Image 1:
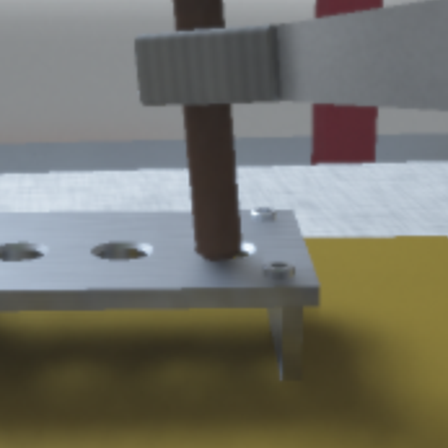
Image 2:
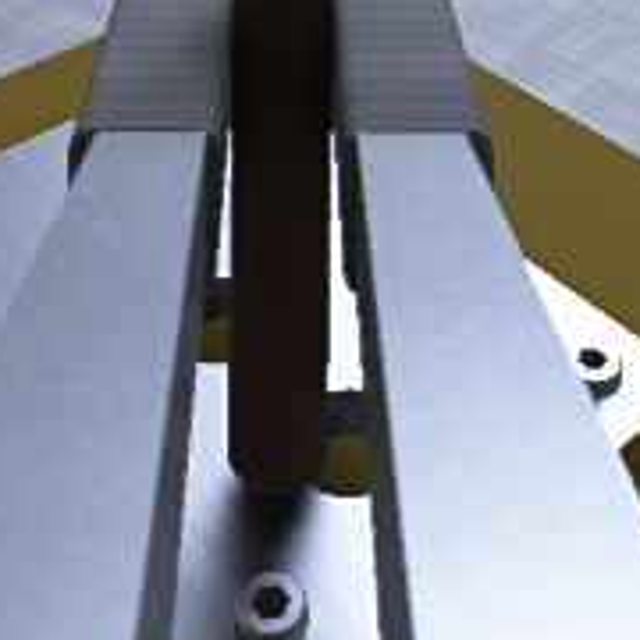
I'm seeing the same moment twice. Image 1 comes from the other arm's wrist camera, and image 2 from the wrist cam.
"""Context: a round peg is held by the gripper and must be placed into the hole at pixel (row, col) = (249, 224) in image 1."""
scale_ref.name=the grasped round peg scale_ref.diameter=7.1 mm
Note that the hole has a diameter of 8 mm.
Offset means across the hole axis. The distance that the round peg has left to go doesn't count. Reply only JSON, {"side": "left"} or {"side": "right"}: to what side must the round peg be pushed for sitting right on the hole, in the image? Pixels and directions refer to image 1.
{"side": "right"}
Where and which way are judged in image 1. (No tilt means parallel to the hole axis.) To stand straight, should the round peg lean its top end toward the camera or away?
toward
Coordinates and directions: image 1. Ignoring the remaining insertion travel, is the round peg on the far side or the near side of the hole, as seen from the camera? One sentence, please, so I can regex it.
It is on the near side.
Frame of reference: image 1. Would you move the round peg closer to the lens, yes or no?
No
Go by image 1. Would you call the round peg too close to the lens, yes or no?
Yes
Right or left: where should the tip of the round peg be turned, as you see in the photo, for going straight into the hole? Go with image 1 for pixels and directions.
left
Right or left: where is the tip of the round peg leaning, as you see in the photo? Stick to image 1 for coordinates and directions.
right
